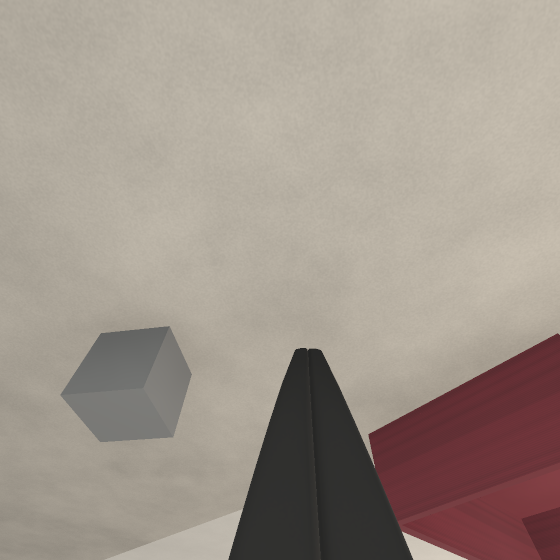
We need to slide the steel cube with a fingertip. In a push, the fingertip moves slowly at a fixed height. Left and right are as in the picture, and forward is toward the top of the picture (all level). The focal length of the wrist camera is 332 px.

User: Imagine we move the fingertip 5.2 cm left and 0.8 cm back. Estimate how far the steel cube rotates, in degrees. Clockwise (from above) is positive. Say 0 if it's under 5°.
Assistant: 0
